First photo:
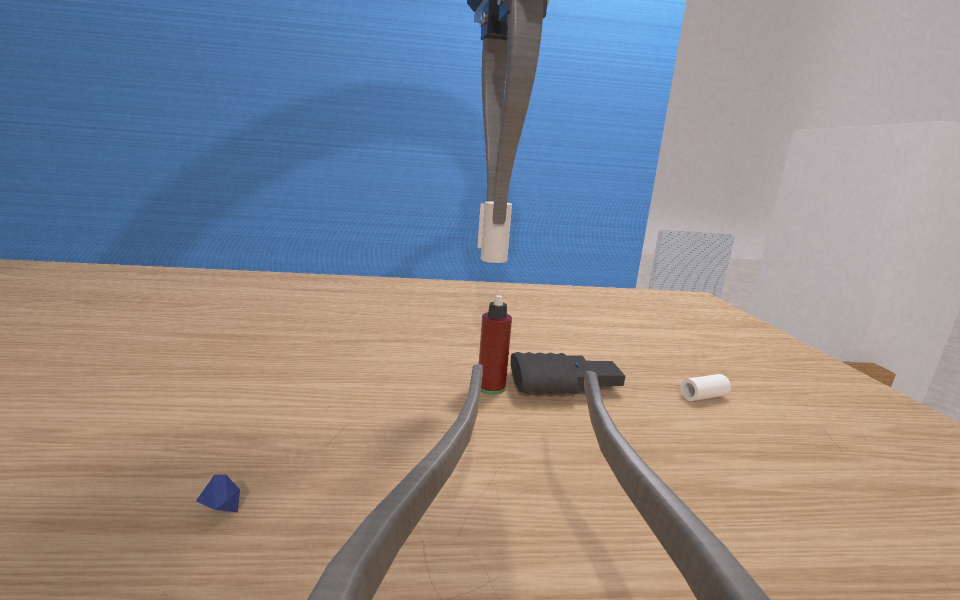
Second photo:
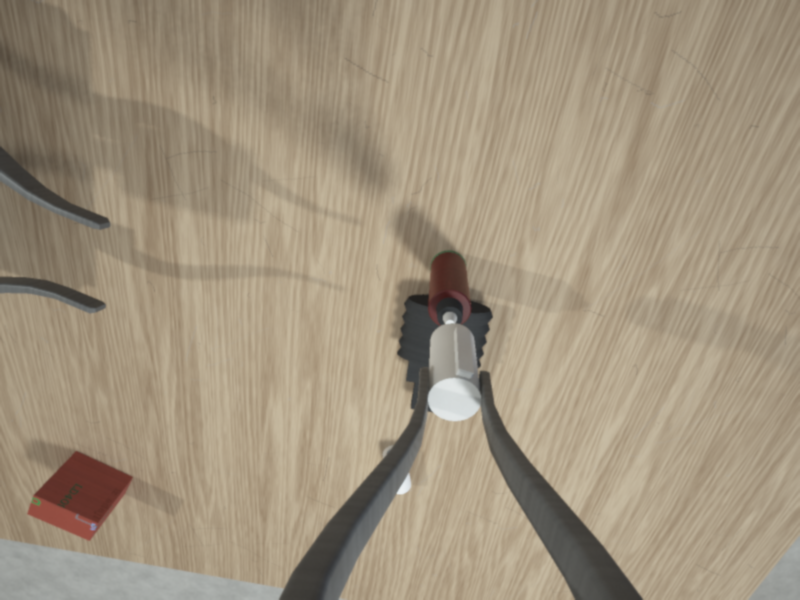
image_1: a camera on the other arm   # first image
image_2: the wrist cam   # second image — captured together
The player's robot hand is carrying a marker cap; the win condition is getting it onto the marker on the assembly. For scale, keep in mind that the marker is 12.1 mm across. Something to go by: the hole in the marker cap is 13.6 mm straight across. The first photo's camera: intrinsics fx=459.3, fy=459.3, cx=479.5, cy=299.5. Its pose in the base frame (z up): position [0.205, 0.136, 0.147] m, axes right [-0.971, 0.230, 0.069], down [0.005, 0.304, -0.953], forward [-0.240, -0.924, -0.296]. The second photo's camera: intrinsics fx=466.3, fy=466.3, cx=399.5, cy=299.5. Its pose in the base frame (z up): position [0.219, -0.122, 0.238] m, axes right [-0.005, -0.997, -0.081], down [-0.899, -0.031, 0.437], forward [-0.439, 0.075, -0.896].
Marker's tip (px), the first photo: (498, 296)
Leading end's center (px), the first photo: (493, 260)
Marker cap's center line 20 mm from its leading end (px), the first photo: (496, 227)
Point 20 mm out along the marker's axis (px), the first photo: (501, 265)
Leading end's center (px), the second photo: (452, 341)
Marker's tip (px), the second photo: (450, 324)
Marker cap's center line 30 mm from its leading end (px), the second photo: (454, 391)
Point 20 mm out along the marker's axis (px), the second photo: (450, 349)
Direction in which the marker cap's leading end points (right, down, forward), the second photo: [0.08, -0.44, 0.90]
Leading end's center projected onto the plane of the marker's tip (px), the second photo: (451, 313)
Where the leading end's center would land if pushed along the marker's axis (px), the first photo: (491, 296)

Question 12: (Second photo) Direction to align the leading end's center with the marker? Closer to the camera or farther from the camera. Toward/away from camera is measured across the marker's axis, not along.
Farther
